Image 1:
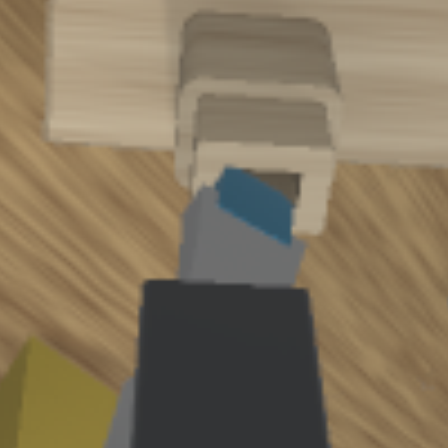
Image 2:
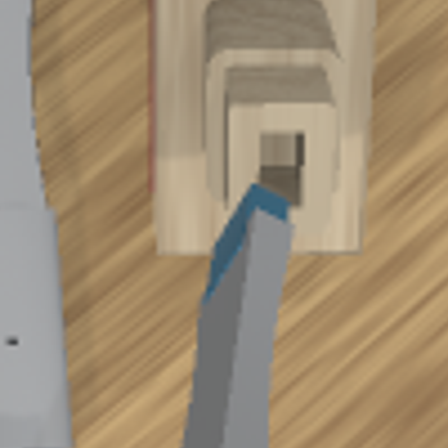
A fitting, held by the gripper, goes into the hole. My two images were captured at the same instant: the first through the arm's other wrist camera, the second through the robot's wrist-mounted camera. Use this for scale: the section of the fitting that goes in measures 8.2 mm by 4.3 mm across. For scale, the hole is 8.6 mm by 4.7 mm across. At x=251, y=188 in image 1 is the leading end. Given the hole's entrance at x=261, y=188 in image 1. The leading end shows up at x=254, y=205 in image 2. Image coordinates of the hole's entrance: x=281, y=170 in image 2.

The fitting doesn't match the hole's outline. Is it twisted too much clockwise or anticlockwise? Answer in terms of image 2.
clockwise
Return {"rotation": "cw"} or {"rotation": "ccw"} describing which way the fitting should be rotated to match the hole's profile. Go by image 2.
{"rotation": "ccw"}
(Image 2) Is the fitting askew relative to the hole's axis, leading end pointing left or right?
Right
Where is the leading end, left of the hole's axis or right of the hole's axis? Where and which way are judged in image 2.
Left
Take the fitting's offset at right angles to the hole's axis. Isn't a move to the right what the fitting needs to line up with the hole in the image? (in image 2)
Yes
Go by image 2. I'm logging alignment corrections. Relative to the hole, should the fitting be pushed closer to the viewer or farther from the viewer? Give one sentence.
It should be pushed closer to the viewer.
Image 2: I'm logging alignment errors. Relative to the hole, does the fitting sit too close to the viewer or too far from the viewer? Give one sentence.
It sits too far from the viewer.
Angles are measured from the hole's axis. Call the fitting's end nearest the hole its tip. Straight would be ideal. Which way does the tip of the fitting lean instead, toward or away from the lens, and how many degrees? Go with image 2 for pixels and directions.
Toward the lens, 5°
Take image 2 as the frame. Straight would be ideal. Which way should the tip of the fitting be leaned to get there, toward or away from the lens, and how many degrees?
Away from the lens, 5°
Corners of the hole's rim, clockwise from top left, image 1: x=224, y=167, x=302, y=172, x=297, y=208, x=220, y=204
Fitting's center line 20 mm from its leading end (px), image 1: x=236, y=270
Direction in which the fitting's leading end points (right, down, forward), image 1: [0.10, -0.21, 0.97]
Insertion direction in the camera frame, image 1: [0.00, -0.33, 0.94]
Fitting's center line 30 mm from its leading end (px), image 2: x=228, y=392
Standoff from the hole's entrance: 5 mm
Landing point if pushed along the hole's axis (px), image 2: x=251, y=183
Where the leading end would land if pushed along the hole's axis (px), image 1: x=250, y=164
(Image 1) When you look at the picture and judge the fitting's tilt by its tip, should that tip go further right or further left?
The tip should go further left.
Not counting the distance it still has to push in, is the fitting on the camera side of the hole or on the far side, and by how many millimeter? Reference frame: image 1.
On the camera side, 3 mm.
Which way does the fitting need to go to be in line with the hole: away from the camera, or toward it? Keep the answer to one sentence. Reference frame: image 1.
It needs to go away from the camera.
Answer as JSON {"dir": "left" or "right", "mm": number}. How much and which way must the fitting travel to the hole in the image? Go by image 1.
{"dir": "right", "mm": 1}
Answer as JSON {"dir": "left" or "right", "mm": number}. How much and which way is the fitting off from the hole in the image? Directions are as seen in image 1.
{"dir": "left", "mm": 1}
